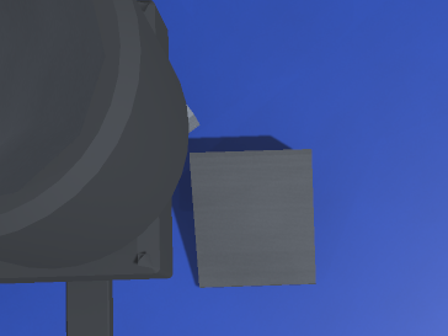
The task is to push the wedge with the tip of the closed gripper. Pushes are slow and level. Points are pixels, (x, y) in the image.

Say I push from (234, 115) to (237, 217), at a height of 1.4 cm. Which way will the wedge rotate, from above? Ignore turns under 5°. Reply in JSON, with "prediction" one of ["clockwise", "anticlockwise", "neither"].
{"prediction": "anticlockwise"}
